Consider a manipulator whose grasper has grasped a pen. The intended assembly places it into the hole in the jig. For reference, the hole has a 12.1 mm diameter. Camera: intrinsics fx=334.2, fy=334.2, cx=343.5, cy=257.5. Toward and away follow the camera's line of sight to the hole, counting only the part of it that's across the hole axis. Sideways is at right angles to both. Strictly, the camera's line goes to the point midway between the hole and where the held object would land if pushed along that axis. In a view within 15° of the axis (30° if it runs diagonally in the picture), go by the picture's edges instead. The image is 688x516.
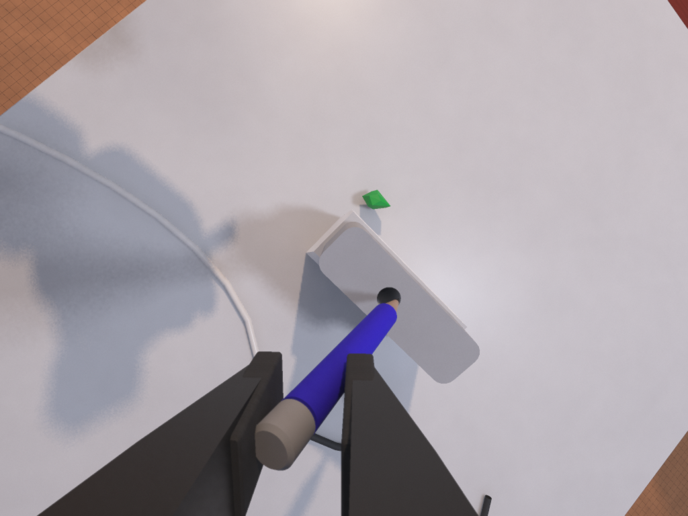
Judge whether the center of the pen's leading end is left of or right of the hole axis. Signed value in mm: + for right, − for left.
4
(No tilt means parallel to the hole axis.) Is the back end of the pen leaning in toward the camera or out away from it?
toward
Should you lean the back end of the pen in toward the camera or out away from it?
away
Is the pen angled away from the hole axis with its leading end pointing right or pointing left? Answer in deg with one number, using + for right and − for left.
20.3
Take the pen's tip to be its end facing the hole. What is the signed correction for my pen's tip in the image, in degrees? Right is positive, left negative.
-20.3°
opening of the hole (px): x=388, y=298
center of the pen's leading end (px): x=398, y=299
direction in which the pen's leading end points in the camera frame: [0.39, -0.17, 0.91]
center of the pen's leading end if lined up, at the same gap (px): x=389, y=301
